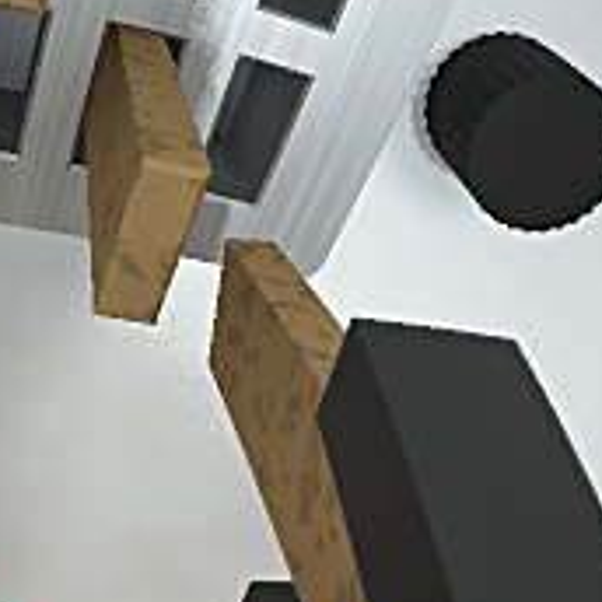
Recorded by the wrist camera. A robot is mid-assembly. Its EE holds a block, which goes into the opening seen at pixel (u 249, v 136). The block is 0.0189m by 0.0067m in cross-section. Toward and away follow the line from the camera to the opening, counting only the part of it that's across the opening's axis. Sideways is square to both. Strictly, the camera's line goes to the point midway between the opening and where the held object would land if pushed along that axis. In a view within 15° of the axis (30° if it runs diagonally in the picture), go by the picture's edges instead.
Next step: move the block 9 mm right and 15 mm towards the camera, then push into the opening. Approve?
Not yet. Swing the block's tail end 8 degrees left and 11 degrees away from the camera, pivoting on its tip. Twist it 10 degrees clockwise, as seen from its tail end. Then make that move, and guide it straight in.
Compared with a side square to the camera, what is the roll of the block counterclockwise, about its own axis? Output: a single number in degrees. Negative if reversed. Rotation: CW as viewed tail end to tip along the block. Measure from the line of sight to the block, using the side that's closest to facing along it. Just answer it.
-36
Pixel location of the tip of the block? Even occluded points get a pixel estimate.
(238, 301)
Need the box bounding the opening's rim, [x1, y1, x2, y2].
[193, 58, 309, 207]
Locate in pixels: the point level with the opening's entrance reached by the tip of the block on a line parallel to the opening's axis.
(221, 238)
